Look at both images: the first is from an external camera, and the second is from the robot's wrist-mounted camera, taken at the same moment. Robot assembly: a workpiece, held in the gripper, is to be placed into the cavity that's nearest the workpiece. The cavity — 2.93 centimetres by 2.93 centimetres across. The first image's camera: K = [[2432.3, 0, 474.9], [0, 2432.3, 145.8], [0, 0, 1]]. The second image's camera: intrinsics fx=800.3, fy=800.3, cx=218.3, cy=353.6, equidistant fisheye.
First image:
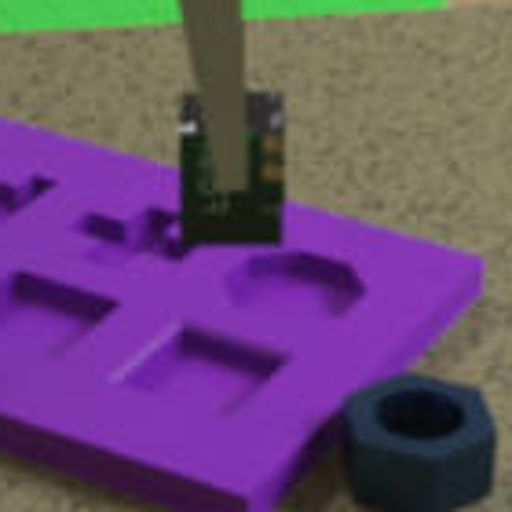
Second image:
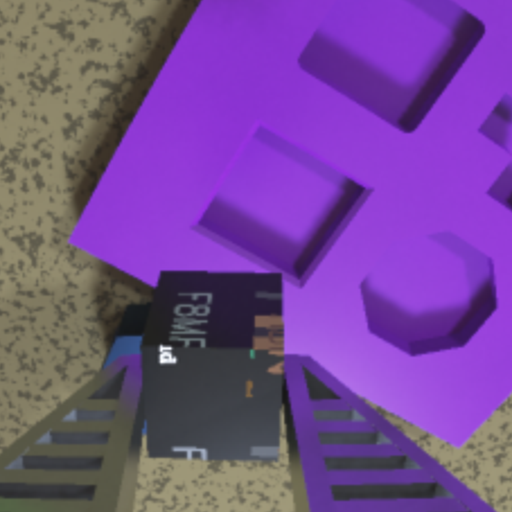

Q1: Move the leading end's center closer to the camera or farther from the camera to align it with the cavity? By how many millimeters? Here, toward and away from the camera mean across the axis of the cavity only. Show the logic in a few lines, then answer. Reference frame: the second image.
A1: The second image: leading end at (221, 324), cavity at (280, 207)
The first image: leading end at (231, 222), cavity at (203, 367)
Let g be the gap along the axis, d the offset away from the second image's camera, and s the offset to the right in the second image
s ≈ -11.0 mm
In the second image it looks 22.1 mm out along the axis: 0.39 g + 0.92 d + 0.07 s = 22.1
In the first image it looks 32.1 mm out along the axis: 0.85 g - 0.01 d + 0.53 s = 32.1
Solving: g = 44.7 mm, d = 5.9 mm
=> closer, 5.9 mm

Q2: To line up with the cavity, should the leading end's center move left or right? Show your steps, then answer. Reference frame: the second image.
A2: Leading end at (221, 324), cavity at (280, 207)
Gap along the axis ≈ 45.0 mm
Pushed straight in, it lands at (233, 226)
Its miss has a component of 46.4 px left
Scale that way ≈ 4.2 px/mm
Offset = 46.4 / 4.2 = 11.0 mm
=> right

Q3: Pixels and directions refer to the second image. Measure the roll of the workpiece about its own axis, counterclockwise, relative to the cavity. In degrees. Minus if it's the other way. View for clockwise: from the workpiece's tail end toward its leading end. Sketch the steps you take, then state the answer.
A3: Across its leading end, its midline runs from (162, 322) to (280, 325)
Matched to the cavity, that would run from (169, 297) to (271, 350)
So it's rolled about 30° counterclockwise
=> +30

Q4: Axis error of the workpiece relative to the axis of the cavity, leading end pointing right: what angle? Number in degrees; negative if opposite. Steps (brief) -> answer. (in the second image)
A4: Leading end at (221, 324)
20 mm back along its center line: (214, 382)
If it were straight, that would be at (213, 385)
The difference has a component of 1.0 px right
At about 5.87 px/mm, that's 1.0 / 5.87 = 0.2 mm
Its tail end leans asin(0.2 / 20) = 1° that way, so its leading end points left
=> -1
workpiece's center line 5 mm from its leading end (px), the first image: (231, 202)
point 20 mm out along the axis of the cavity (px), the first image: (205, 293)
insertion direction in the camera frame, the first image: [-0.07, 0.89, 0.45]
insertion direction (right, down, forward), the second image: [0.07, -0.55, 0.83]
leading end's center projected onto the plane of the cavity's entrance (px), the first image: (225, 393)
